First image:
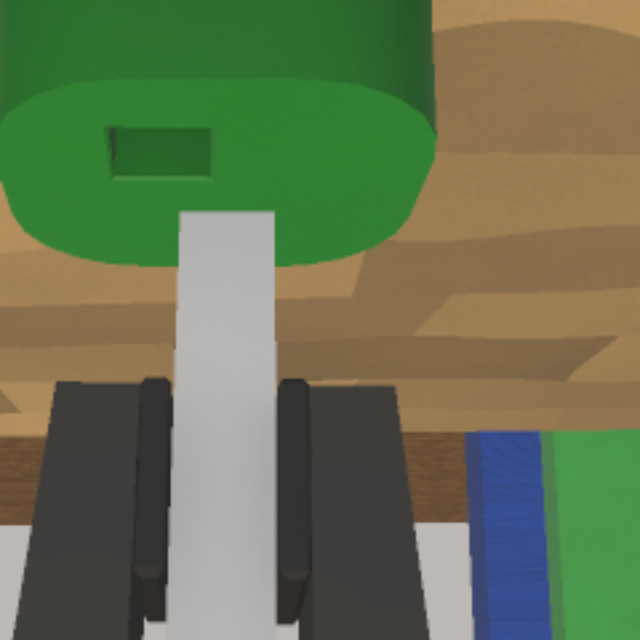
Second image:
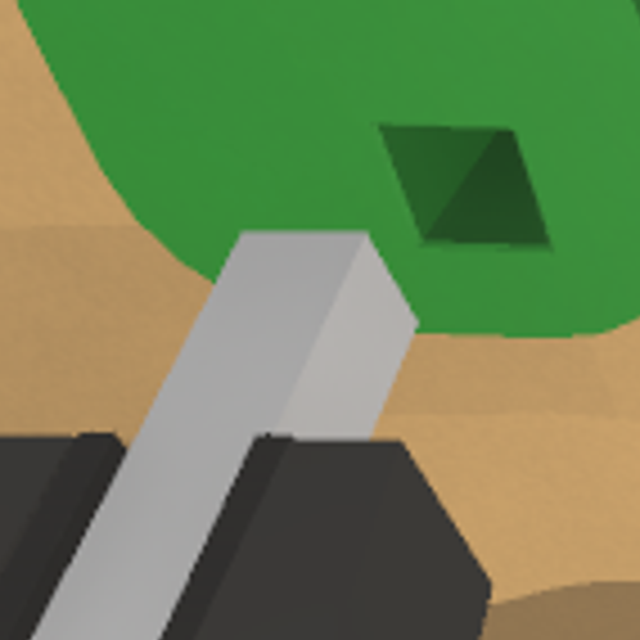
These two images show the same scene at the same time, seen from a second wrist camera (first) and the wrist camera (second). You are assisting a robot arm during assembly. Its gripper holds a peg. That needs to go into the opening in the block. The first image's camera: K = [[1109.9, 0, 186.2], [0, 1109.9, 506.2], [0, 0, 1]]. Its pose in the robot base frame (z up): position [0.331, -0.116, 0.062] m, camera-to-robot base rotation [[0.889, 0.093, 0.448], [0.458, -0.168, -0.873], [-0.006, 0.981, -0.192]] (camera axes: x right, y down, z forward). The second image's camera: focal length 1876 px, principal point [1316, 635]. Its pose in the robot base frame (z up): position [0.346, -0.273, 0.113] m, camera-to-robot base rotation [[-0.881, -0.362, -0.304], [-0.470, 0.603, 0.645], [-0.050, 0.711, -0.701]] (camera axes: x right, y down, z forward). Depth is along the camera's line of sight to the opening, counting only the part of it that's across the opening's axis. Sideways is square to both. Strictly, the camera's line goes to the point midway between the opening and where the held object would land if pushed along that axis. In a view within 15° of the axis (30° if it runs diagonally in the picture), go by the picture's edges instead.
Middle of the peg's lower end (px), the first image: [227, 239]
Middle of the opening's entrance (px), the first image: [161, 155]
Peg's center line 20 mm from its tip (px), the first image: [223, 472]
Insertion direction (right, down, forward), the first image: [0.01, -0.98, 0.19]
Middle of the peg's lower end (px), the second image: [332, 278]
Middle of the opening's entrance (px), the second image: [464, 189]
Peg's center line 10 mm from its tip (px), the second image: [272, 406]
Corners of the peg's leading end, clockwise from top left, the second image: [241, 232], [366, 232], [418, 323], [300, 322]
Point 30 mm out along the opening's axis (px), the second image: [242, 516]
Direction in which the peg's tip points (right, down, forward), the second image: [0.03, -0.82, 0.57]
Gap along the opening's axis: 8 mm
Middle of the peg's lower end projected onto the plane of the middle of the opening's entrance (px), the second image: [385, 204]
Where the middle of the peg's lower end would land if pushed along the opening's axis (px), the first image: [226, 148]
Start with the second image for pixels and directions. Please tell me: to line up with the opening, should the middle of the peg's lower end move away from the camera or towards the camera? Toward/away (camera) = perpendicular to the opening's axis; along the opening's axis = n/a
Towards
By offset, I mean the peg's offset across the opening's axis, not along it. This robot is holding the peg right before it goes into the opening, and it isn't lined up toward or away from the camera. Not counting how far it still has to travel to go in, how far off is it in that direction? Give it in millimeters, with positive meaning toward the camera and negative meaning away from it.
-5 mm
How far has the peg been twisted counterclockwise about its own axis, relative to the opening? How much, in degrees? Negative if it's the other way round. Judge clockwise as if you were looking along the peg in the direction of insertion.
+1.5
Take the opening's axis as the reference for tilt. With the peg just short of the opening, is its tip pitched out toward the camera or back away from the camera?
Out toward the camera
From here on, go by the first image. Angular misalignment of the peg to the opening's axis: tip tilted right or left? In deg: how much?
1.1° right
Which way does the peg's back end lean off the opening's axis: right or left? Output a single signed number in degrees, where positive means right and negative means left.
-1.1
